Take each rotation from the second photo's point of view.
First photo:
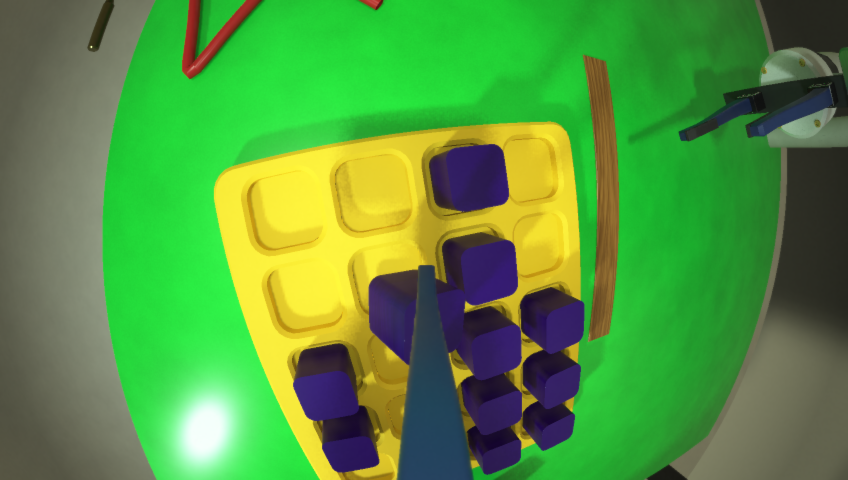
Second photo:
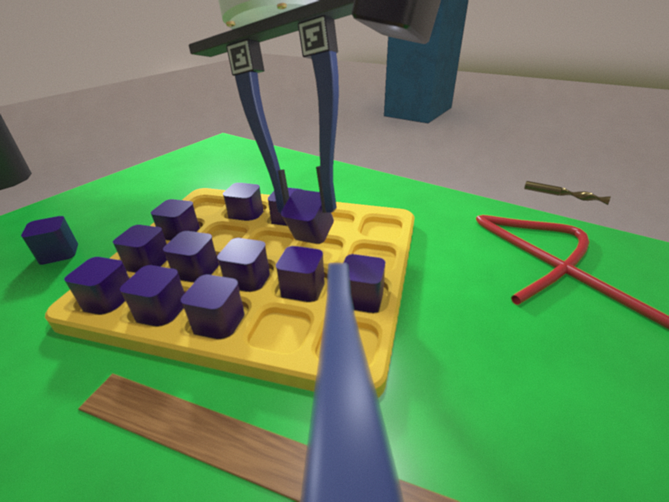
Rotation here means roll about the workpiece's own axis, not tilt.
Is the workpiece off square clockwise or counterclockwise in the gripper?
Clockwise

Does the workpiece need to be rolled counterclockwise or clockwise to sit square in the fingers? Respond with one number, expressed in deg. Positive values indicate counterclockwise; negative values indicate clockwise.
6
